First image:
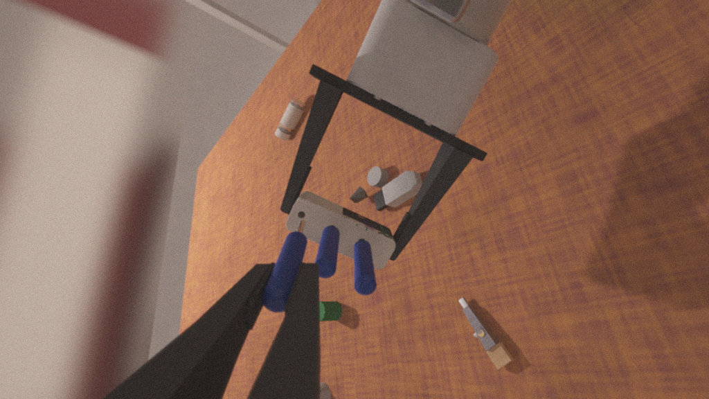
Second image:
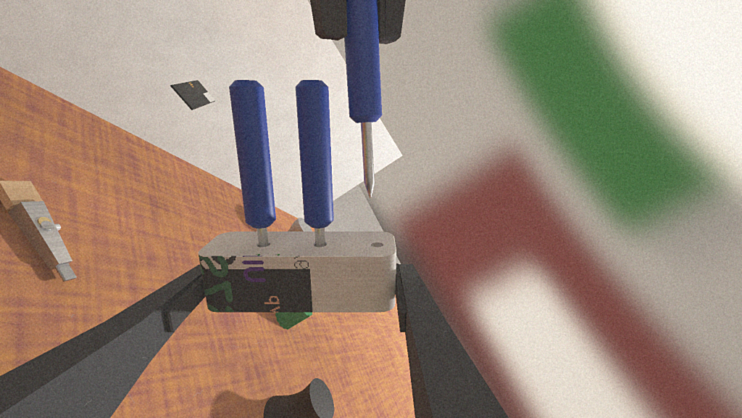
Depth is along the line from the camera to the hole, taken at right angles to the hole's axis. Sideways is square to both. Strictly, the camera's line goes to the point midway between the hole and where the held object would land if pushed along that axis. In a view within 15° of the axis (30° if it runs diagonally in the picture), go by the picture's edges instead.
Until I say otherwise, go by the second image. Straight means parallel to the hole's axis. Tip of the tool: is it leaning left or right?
Right.
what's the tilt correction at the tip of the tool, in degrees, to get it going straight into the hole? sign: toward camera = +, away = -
-5°
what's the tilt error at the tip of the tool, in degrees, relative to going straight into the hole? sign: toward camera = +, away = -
+5°
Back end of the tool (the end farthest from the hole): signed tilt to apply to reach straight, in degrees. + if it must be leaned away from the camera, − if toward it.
-5°
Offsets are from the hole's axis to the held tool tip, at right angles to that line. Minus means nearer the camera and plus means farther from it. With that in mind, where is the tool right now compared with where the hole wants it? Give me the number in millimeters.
-5.0 mm
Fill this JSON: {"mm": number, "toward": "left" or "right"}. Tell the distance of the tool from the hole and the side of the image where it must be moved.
{"mm": 2.5, "toward": "right"}
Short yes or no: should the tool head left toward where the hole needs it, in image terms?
No
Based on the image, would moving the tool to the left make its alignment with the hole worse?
Yes
